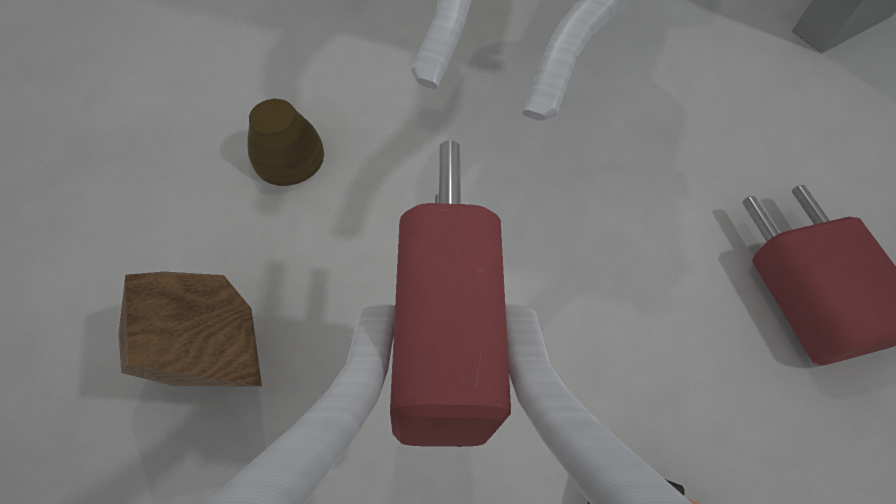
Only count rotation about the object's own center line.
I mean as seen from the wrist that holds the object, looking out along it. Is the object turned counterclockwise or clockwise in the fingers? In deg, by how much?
Clockwise, 4°
